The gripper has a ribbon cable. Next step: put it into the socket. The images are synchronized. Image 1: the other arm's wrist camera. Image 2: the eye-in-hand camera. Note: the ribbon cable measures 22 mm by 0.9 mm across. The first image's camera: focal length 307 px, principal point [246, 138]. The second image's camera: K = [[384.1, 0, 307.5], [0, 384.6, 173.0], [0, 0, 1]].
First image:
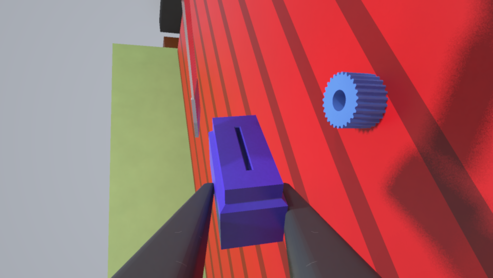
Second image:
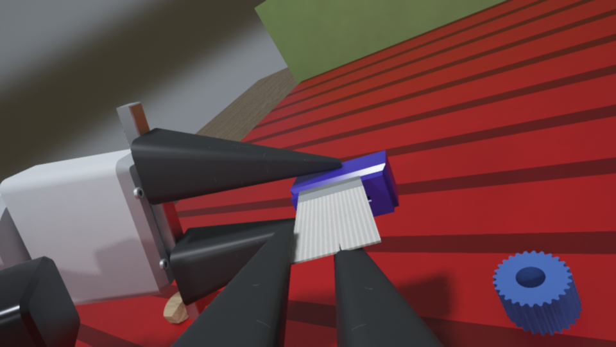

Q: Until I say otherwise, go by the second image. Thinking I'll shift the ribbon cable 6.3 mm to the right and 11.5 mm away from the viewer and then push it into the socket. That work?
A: Not yet. Swing the ribbon cable's back end 8° to the left and 7° away from the viewer, pivoting on its tip. Roll it 4° anticlockwise, as seen from its back end. Then make that move, and guide it straight in.

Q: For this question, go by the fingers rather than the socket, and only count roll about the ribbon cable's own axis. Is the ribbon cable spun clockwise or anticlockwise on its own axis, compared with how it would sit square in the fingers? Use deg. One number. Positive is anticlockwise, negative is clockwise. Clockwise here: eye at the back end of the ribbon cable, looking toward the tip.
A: +18
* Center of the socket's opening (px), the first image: [242, 146]
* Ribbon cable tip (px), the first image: [198, 122]
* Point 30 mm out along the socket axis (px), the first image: [245, 49]
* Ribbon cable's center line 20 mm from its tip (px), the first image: [191, 50]
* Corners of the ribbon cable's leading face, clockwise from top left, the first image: [197, 109], [200, 109], [198, 137], [195, 137]
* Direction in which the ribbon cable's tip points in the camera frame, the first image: [0.03, 0.91, 0.41]
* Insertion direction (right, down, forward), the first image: [-0.03, 0.83, 0.56]
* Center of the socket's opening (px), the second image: [341, 205]
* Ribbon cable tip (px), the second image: [329, 184]
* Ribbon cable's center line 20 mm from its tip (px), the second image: [331, 207]
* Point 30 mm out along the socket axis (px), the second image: [331, 249]
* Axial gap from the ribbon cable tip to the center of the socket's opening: 9.1 mm
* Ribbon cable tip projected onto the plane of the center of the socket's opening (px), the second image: [332, 174]
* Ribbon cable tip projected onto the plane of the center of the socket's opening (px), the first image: [200, 147]

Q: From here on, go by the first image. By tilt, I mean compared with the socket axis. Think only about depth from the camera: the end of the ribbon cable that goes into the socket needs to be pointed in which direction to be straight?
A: Away from the camera

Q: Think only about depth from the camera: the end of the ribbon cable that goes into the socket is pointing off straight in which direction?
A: Toward the camera
